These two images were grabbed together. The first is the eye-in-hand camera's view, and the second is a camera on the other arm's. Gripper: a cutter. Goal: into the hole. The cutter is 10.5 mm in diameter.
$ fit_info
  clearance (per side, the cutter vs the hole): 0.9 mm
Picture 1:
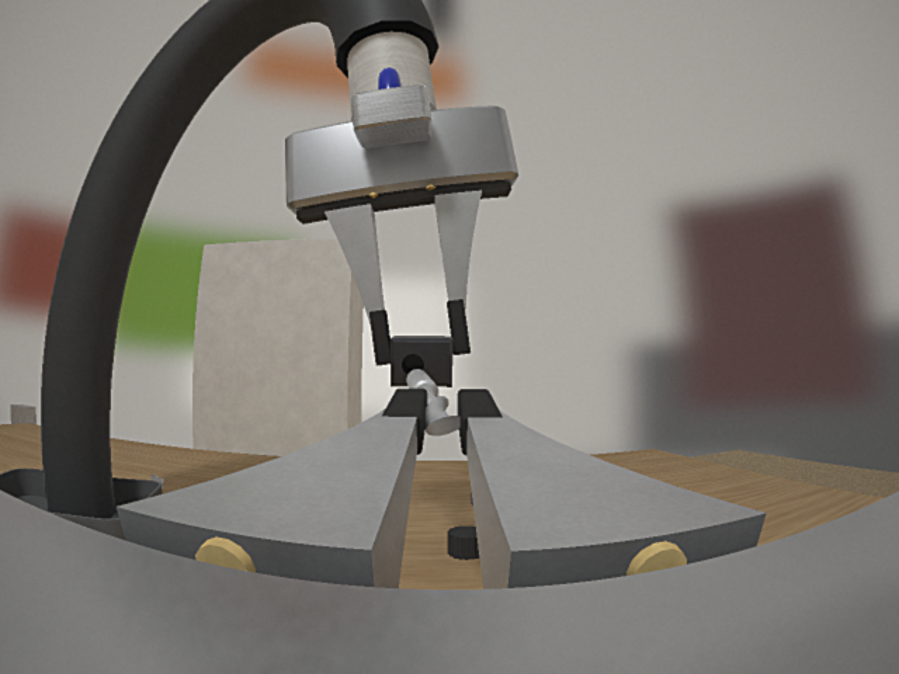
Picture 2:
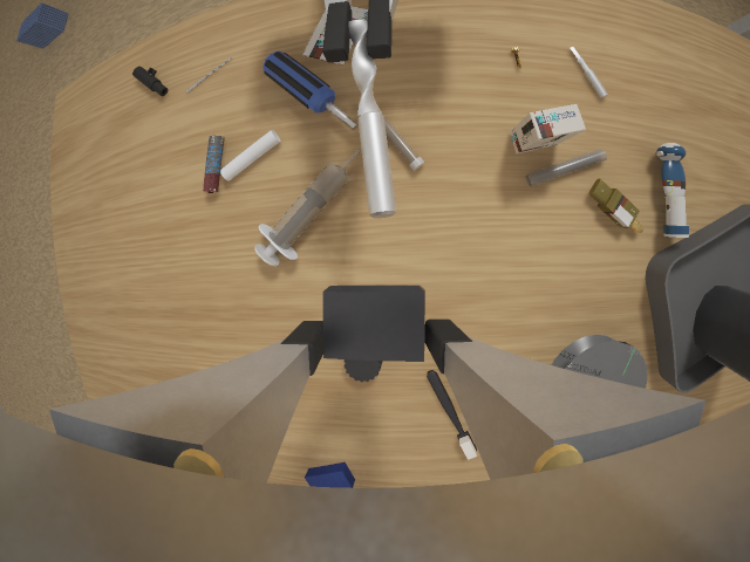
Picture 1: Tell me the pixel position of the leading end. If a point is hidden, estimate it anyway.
(417, 379)

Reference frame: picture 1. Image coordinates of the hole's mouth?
(412, 365)

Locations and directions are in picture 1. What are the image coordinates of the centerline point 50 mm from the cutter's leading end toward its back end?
(427, 397)

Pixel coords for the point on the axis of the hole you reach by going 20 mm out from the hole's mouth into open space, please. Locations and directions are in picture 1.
(410, 370)

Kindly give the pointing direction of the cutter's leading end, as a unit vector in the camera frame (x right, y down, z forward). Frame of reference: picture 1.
[-0.16, -0.04, 0.99]

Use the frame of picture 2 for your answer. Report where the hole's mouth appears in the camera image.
(391, 285)

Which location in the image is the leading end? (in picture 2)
(383, 216)

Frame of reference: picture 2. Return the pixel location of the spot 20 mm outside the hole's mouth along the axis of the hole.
(391, 231)

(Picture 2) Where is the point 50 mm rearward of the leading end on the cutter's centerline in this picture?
(368, 100)

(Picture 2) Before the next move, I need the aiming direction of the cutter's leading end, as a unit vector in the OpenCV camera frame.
[0.12, 0.99, 0.04]

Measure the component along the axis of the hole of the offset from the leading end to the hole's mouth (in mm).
26.5 mm

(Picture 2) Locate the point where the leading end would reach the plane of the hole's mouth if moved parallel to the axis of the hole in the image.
(383, 285)

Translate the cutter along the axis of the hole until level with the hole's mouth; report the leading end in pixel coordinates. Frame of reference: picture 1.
(419, 371)

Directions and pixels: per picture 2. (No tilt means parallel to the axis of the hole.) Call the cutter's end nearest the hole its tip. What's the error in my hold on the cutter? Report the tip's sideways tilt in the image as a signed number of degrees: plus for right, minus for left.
6.7°

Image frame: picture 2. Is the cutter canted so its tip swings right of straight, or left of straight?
Right

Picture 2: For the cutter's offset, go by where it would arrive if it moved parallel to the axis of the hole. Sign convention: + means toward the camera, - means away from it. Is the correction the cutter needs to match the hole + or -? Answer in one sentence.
The correction is +.

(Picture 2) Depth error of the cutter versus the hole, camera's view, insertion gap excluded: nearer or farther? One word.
farther

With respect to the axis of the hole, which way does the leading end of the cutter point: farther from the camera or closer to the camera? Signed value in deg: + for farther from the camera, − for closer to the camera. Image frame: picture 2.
1.8

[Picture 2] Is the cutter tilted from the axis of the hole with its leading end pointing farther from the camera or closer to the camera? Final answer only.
farther
